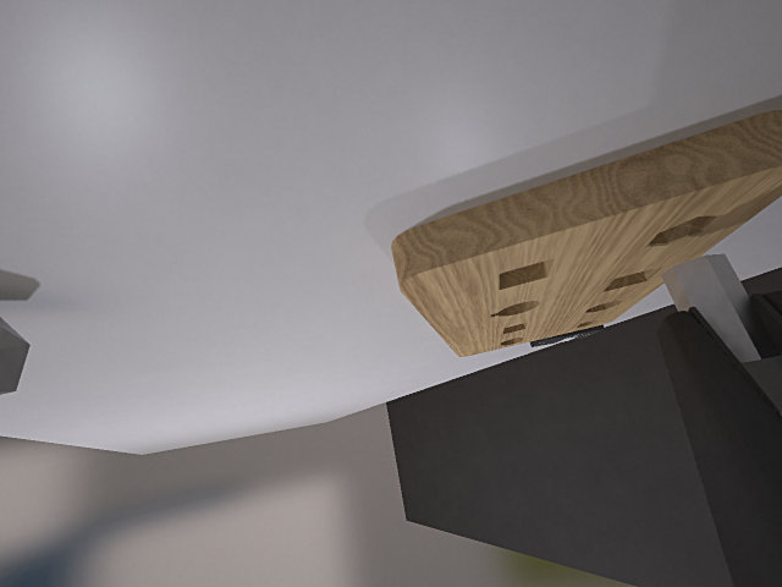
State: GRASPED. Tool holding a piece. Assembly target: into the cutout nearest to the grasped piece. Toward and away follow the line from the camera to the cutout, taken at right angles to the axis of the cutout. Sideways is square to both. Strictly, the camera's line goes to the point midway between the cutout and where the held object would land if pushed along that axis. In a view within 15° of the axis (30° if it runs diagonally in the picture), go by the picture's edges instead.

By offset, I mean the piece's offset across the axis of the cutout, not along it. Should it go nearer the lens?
Yes
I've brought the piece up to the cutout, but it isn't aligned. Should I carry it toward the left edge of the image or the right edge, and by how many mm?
The right edge, 2 mm
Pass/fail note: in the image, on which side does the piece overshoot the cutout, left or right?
Left
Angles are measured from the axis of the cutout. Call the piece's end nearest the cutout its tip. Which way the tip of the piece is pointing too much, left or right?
It points too much to the right.
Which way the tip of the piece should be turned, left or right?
It should be turned to the left.
